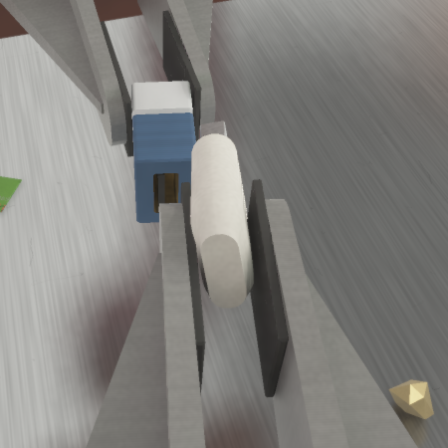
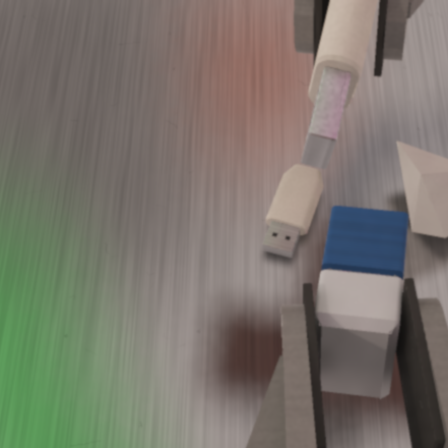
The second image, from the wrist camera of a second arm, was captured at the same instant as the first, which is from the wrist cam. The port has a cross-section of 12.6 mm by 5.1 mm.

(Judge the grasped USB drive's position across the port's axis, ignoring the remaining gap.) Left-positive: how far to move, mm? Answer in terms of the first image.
10.7 mm
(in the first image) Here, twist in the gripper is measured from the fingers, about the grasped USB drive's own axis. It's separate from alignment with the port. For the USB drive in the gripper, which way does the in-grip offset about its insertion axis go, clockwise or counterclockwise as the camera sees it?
counterclockwise
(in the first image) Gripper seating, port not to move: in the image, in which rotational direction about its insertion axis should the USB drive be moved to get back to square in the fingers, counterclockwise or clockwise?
Clockwise
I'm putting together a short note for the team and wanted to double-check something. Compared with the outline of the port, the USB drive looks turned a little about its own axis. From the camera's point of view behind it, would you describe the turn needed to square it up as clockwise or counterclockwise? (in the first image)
Clockwise
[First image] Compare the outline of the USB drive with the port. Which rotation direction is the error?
Counterclockwise
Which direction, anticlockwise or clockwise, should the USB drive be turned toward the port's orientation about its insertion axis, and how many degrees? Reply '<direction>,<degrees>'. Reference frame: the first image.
clockwise,11
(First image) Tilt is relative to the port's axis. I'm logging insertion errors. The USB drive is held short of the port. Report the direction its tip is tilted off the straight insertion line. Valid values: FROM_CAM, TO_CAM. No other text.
FROM_CAM
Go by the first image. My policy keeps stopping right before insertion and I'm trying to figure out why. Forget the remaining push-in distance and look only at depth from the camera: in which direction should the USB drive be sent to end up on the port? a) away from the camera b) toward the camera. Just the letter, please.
a
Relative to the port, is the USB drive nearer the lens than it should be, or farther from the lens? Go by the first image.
Nearer
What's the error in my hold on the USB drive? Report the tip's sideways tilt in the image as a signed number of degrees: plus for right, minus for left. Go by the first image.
3°
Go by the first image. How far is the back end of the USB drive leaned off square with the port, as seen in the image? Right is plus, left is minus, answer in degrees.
-3°
